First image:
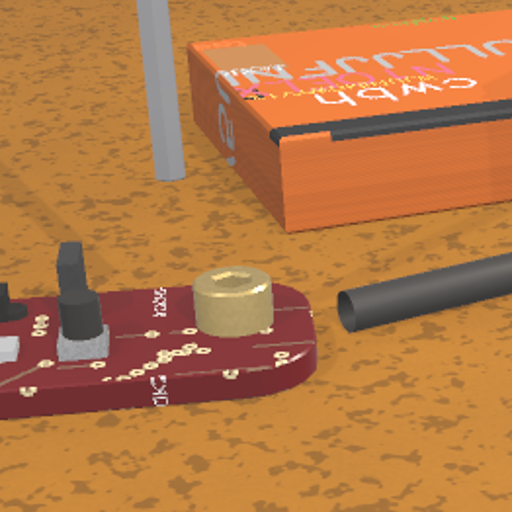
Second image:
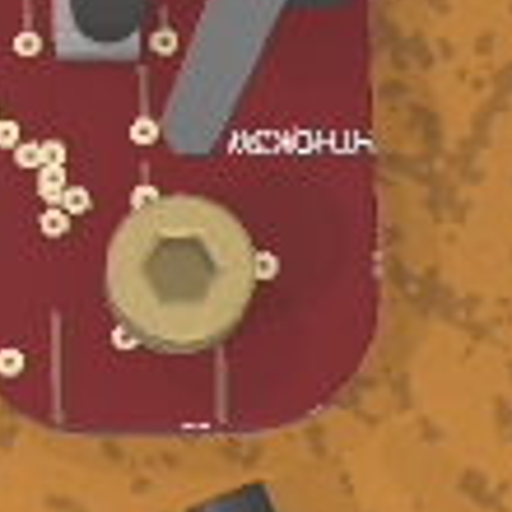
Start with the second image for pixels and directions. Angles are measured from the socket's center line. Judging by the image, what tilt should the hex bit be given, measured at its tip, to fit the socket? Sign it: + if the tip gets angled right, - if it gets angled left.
2.7°

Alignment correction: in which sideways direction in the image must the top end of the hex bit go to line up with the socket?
Left

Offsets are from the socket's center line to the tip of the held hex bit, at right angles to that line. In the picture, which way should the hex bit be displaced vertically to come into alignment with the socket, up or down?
Down

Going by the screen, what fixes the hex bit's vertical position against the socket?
Bring it lower
